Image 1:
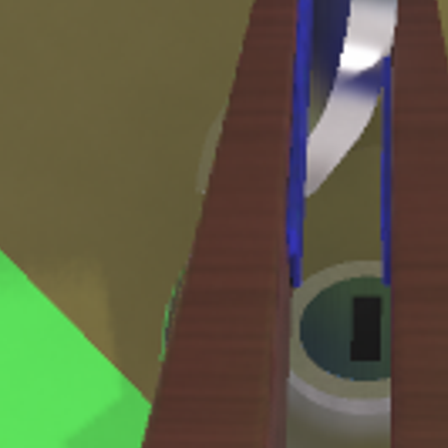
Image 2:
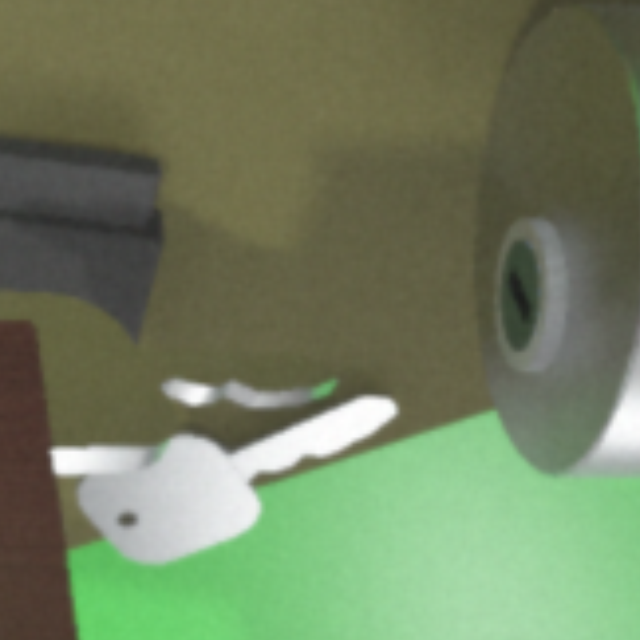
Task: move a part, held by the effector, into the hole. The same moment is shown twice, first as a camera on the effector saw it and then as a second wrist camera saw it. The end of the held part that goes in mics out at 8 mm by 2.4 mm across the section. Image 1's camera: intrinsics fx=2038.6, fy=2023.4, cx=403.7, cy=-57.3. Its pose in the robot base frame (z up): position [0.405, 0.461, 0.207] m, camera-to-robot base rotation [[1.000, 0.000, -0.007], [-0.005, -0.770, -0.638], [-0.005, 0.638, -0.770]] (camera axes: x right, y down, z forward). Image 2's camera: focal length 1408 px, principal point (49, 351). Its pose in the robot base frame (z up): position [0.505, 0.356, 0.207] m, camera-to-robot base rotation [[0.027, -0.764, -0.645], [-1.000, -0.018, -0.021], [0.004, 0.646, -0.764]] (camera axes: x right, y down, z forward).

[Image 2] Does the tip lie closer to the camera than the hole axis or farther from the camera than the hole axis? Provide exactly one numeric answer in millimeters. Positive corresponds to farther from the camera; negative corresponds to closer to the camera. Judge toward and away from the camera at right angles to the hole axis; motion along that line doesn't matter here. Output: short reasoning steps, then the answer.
Image 2: tip at (329, 379), hole at (519, 295)
Image 1: tip at (209, 182), hole at (366, 327)
Let g be the gap along the axis, d the offset away from image 2's camera, and s the offset downward in image 2
s ≈ 10.9 mm
In image 2 it looks 23.3 mm out along the axis: 0.94 g + 0.33 d - 0.01 s = 23.3
In image 1 it looks -14.7 mm across the axis (right is positive): -0.59 d - 0.8 s = -14.7
Solving: g = 21.3 mm, d = 10.1 mm
Answer: 10.1

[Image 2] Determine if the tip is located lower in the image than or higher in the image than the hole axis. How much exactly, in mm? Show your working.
Tip at (329, 379), hole at (519, 295)
Gap along the axis ≈ 21.3 mm
Pushed straight in, it lands at (492, 381)
Its miss has a component of 86.1 px down in the image
Scale that way ≈ 7.9 px/mm
Offset = 86.1 / 7.9 = 10.9 mm
Answer: Lower, 10.9 mm

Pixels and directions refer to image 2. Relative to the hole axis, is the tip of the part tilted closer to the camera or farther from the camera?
Farther

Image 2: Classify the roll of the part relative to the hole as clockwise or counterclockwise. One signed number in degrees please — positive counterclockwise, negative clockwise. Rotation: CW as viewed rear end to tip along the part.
1

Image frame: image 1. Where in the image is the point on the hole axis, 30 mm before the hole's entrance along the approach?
(357, 123)

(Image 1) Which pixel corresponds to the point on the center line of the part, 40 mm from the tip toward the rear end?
(319, 14)

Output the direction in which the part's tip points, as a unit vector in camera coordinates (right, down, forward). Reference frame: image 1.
[-0.30, 0.44, 0.84]

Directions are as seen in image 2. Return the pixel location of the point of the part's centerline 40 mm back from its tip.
(63, 377)

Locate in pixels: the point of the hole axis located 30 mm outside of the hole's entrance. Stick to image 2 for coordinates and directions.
(276, 293)

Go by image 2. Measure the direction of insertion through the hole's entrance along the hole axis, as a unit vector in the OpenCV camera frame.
[1.00, 0.01, 0.01]

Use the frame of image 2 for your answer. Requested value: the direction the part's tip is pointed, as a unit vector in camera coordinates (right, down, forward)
[0.87, 0.02, 0.50]

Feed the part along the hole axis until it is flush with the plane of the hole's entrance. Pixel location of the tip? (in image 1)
(225, 323)

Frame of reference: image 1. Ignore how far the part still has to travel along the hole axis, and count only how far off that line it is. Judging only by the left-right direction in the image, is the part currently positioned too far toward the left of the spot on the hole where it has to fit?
Yes
